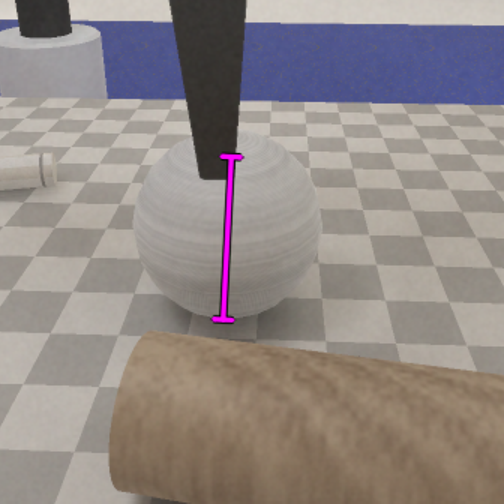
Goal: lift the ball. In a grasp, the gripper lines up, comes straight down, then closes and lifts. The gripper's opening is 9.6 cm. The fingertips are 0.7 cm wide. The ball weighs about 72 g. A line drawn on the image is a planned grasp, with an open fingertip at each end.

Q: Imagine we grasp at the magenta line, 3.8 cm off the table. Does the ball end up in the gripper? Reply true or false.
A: true
